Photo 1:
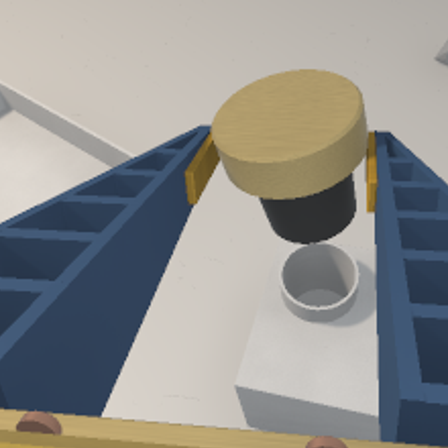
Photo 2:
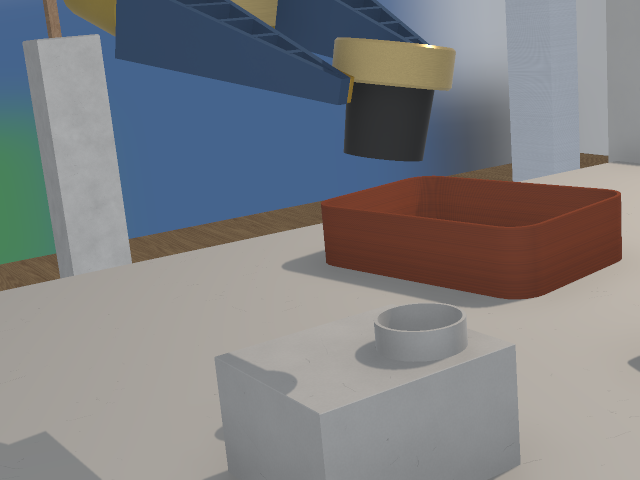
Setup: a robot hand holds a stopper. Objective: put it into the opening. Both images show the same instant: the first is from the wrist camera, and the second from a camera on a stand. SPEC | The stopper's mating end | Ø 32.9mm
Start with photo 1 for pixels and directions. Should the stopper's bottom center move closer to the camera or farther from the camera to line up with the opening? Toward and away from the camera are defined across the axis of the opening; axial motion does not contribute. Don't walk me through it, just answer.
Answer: Farther

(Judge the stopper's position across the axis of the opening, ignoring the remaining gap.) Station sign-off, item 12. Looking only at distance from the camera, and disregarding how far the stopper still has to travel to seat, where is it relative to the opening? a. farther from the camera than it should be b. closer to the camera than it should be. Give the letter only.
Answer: b

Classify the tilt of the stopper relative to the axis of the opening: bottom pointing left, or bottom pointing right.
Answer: Right

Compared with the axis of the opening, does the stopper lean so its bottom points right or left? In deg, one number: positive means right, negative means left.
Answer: +9

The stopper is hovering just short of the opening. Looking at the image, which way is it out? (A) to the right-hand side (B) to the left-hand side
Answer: B

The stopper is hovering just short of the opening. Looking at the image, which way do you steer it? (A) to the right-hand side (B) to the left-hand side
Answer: A

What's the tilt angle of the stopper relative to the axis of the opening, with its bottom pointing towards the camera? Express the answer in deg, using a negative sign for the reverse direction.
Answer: +6

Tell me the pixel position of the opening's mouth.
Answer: (318, 273)

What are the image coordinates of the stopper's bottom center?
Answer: (312, 209)

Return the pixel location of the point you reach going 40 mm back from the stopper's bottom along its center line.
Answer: (287, 116)

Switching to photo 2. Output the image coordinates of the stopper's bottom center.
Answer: (383, 155)

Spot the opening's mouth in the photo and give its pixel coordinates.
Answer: (419, 316)

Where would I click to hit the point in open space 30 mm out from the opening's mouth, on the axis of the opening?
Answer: (414, 242)

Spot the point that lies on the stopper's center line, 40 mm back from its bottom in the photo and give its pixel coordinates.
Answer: (394, 50)

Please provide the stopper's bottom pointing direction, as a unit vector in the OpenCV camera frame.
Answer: [-0.10, 0.98, 0.19]

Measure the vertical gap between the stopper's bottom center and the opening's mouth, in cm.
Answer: 6.26 cm

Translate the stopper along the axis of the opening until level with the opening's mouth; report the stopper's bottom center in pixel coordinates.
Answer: (394, 310)

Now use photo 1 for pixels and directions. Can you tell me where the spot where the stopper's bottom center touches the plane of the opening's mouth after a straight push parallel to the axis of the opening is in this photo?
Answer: (316, 301)

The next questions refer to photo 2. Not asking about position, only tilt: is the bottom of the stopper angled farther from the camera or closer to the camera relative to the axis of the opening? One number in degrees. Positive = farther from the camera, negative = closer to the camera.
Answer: -3

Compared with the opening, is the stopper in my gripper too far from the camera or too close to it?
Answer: It's too far from the camera.
